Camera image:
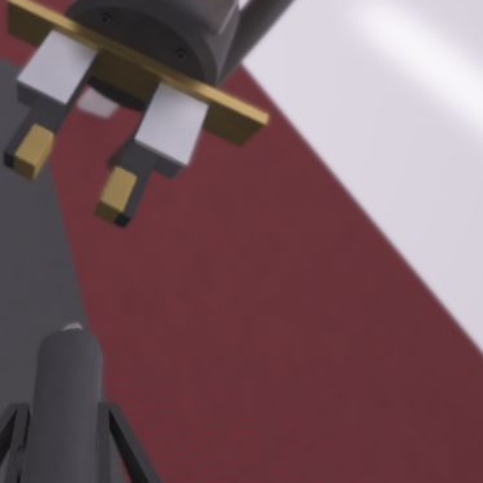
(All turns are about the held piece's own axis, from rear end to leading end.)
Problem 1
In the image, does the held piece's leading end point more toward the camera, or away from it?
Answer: away

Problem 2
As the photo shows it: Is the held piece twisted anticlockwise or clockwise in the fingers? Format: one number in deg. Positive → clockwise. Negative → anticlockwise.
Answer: -15.5

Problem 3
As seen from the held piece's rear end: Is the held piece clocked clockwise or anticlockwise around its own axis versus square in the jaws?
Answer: anticlockwise

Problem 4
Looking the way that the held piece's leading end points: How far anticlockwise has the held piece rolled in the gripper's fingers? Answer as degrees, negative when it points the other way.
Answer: +15.5

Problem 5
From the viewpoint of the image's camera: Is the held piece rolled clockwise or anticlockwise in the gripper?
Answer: anticlockwise
